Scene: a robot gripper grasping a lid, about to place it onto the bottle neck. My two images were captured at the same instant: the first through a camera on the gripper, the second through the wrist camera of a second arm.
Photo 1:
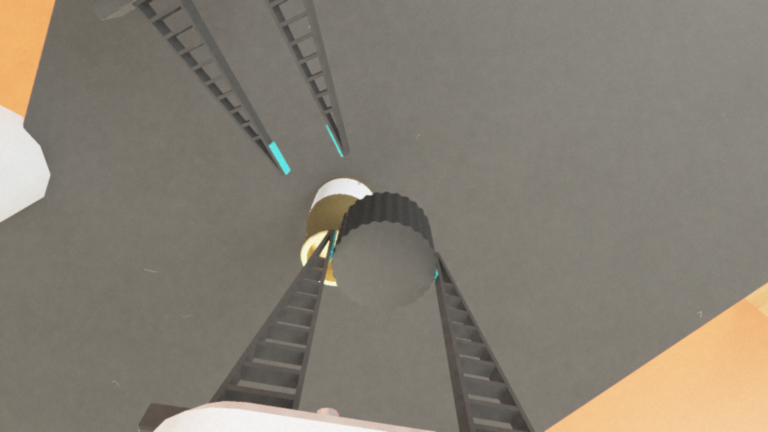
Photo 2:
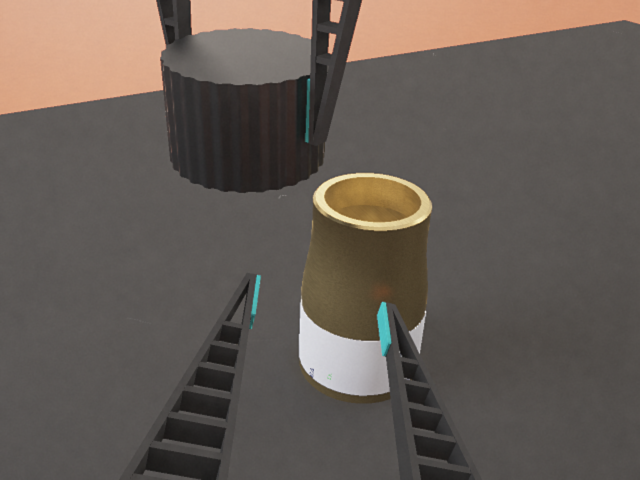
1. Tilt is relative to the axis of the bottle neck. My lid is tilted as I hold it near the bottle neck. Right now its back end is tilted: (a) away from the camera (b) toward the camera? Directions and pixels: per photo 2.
b
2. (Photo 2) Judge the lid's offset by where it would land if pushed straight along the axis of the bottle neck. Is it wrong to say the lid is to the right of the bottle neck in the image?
Yes
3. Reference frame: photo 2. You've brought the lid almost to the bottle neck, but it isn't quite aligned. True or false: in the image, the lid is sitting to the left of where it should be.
True
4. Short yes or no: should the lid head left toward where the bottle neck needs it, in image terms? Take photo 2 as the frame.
No
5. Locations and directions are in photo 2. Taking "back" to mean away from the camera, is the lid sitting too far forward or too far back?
too far forward
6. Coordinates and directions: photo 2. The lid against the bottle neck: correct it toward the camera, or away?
away
